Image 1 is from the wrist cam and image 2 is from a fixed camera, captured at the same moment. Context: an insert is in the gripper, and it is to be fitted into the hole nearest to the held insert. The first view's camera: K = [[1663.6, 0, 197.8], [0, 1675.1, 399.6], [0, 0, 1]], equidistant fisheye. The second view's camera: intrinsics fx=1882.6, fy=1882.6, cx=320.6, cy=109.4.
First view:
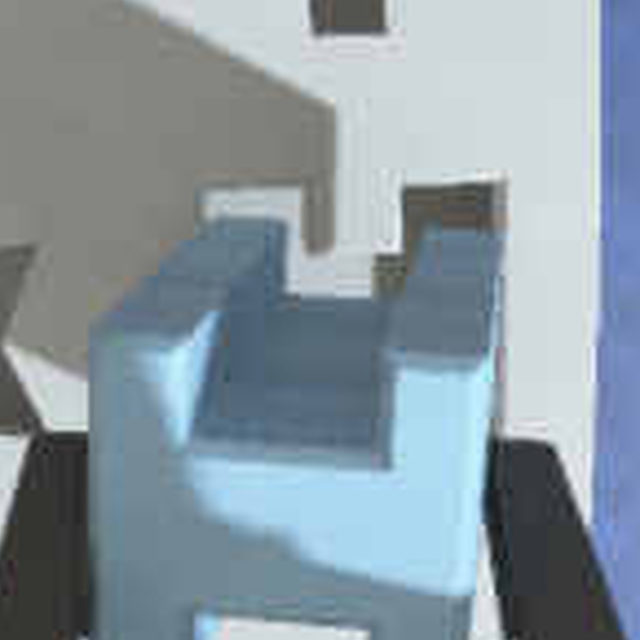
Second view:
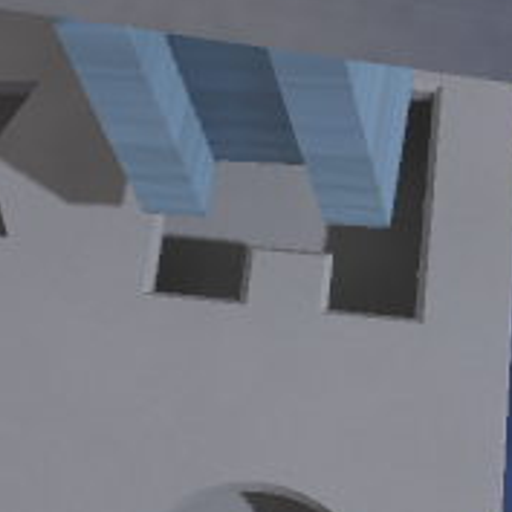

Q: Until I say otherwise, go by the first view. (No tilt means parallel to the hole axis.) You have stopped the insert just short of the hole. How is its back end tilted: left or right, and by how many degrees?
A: Left, 10°
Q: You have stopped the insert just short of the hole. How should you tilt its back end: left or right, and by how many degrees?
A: Right, 10°
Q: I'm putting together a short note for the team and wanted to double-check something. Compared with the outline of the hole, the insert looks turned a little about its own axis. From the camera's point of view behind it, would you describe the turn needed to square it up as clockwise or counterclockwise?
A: Counterclockwise
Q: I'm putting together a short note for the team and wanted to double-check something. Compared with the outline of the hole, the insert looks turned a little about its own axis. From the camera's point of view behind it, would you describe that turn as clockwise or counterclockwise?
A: Clockwise
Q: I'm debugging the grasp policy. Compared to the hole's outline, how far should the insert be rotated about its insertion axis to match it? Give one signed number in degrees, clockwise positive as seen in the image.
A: -3°
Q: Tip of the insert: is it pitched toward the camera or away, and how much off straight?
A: Away, 5°
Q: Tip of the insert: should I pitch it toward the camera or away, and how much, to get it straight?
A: Toward, 5°
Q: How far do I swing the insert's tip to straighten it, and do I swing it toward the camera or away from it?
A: 5°, toward the camera
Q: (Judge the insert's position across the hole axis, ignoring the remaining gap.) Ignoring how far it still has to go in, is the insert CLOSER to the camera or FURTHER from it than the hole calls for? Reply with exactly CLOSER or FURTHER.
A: CLOSER
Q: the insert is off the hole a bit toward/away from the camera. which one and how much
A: toward, 1.2 mm
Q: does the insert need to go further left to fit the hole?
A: no
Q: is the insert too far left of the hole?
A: yes
